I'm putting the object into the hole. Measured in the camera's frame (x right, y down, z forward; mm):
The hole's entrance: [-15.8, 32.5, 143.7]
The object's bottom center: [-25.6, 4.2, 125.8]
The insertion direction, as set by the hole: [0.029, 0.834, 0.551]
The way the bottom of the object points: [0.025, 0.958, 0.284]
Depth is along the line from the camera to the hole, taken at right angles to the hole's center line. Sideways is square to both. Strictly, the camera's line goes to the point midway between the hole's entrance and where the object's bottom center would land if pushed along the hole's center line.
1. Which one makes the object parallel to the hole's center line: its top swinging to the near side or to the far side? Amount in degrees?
16° to the near side

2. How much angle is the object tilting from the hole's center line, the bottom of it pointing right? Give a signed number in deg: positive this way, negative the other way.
-4

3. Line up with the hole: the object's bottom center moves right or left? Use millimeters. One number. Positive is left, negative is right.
-9

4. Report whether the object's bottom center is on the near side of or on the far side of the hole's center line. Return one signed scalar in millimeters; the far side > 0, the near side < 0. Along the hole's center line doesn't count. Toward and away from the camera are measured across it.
3
